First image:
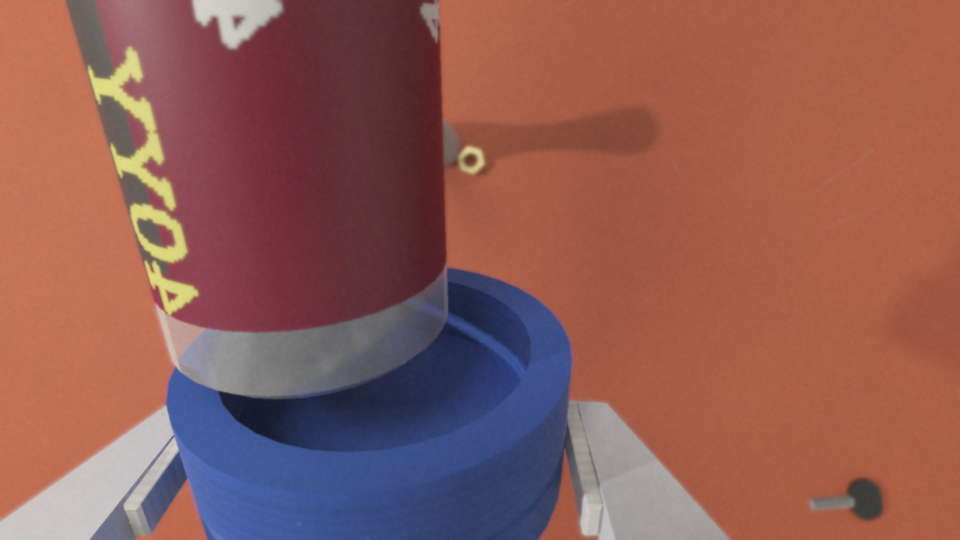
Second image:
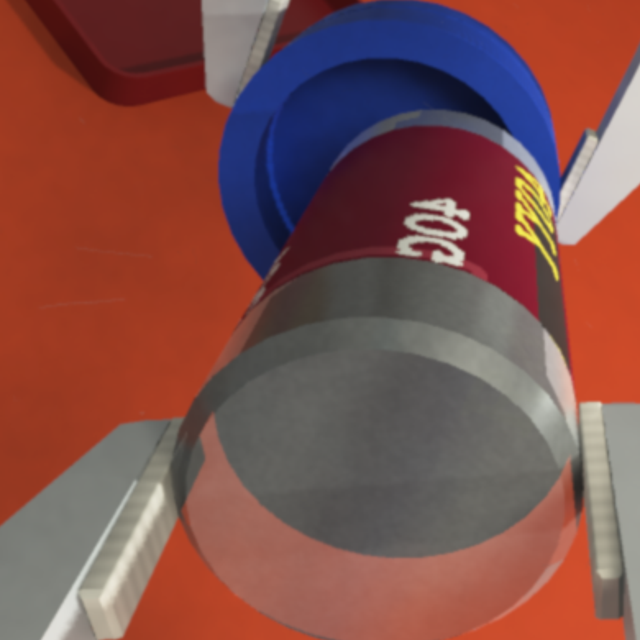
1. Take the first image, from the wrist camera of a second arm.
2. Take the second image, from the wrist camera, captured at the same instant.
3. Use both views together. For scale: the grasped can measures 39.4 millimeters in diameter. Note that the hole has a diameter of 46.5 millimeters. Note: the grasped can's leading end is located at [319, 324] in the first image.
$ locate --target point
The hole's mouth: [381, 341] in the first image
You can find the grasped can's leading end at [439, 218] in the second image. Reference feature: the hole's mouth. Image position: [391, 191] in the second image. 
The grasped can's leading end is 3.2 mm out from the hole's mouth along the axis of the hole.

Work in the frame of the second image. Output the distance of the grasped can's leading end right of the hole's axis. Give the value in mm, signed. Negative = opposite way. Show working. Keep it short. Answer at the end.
Leading end at [439, 218], hole at [391, 191]
Gap along the axis ≈ 3.2 mm
Pushed straight in, it lands at [440, 211]
Its miss has a component of 53.1 px right
Scale that way ≈ 5.83 px/mm
Offset = 53.1 / 5.83 = 9.1 mm
So: 9.1
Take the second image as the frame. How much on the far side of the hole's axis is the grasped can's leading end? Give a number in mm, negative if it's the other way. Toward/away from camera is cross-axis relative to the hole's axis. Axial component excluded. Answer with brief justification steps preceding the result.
The second image: leading end at [439, 218], hole at [391, 191]
The first image: leading end at [319, 324], hole at [381, 341]
Let g be the gap along the axis, d the offset away from the second image's camera, and s the offset to the right in the second image
s ≈ 9.1 mm
In the second image it looks 1.5 mm out along the axis: 0.38 g + 0.92 d - 0.07 s = 1.5
In the first image it looks 3.7 mm out along the axis: 0.85 g + 0.53 d + 0.05 s = 3.7
Solving: g = 3.2 mm, d = 1.0 mm
So: 1.0
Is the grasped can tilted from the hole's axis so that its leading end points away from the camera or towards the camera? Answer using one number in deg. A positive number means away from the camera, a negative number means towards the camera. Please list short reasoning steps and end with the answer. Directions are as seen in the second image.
If it were straight, the grasped can would be seen about 23° from end-on
It's seen about 23° from end-on
Its back end leans 23 - 23 = 0°
So: 0
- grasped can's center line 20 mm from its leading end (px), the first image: [300, 197]
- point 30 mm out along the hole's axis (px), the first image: [362, 147]
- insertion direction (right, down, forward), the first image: [0.00, 0.91, 0.42]
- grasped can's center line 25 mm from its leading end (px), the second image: [424, 285]
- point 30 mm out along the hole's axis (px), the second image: [362, 268]
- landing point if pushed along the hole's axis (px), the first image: [321, 342]
